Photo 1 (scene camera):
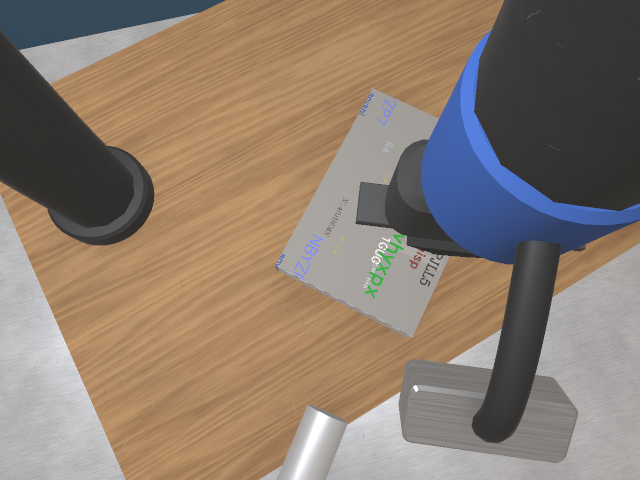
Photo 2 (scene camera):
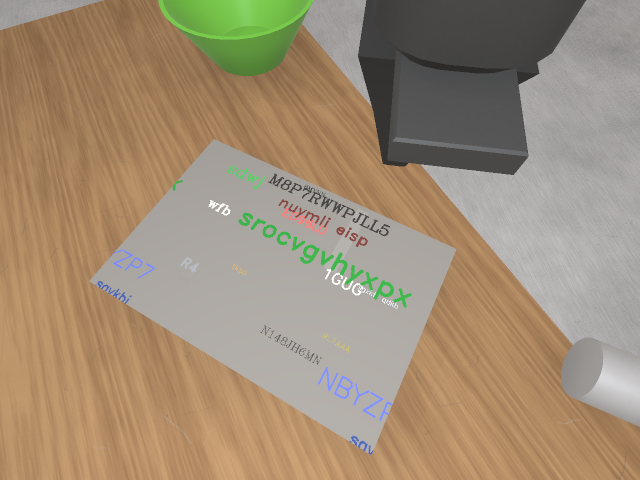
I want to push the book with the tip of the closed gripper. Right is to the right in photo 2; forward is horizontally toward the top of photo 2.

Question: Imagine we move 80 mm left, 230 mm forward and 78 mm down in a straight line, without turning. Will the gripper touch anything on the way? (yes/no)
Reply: yes
